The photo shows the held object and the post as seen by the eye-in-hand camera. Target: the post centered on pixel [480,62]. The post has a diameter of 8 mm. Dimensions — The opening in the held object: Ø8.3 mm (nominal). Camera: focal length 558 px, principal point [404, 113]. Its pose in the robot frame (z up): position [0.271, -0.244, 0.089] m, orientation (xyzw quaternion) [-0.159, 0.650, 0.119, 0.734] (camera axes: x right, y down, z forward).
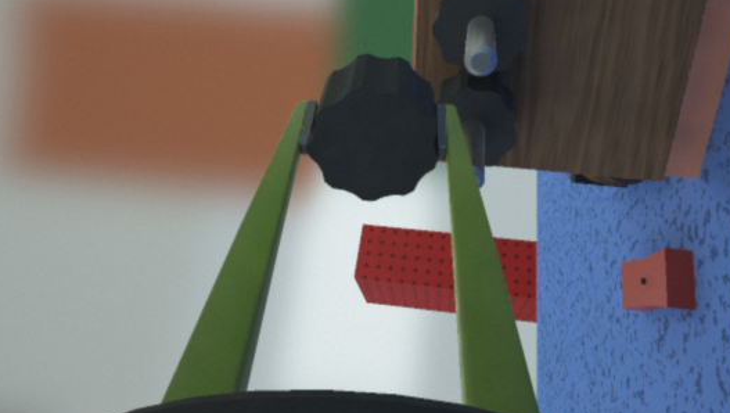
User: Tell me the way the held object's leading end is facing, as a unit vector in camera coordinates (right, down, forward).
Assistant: [0.01, -0.46, 0.89]
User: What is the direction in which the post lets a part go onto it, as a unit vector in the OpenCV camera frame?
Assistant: [0.13, -0.38, 0.92]
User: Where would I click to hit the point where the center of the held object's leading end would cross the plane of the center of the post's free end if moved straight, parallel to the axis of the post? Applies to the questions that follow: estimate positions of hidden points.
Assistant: [379, 103]
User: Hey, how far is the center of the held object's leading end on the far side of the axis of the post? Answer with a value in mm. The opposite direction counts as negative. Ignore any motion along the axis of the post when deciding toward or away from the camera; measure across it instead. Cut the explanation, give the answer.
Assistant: 17.5
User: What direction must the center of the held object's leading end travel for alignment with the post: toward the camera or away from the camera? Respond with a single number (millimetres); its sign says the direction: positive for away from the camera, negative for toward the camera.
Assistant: -17.5
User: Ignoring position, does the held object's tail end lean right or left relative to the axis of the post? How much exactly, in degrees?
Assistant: 7.8° right
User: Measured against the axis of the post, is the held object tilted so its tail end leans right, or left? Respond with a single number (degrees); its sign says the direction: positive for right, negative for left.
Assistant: 7.8
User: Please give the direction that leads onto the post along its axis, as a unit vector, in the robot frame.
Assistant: [1.00, 0.00, 0.00]
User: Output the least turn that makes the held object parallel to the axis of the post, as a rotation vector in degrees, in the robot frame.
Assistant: [0, 7, 5]
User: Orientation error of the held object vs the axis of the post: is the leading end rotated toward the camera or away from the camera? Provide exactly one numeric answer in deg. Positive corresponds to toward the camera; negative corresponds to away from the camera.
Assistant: 3.4
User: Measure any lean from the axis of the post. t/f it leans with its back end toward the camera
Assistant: false
